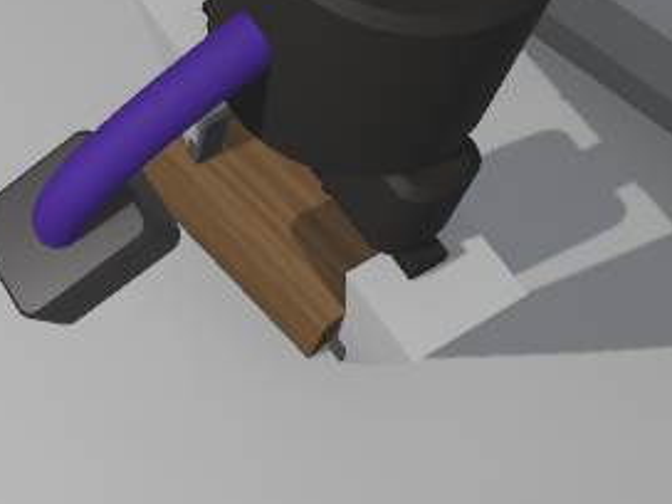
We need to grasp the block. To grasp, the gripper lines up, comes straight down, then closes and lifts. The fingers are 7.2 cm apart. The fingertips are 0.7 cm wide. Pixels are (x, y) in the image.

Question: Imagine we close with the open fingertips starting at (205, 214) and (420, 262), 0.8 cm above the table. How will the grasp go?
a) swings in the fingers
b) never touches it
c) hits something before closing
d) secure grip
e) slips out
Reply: c
